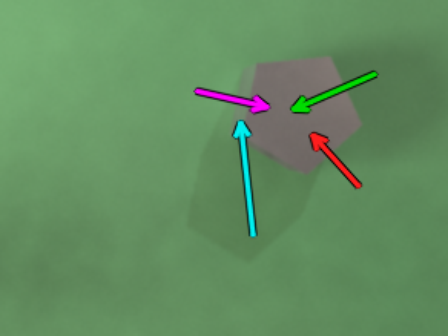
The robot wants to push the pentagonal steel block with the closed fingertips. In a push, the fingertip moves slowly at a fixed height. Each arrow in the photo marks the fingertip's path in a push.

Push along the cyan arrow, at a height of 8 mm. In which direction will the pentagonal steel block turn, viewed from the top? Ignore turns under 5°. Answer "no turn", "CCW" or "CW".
CW

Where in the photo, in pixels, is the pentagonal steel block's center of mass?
(290, 111)

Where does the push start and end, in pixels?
From (253, 234) to (240, 123)
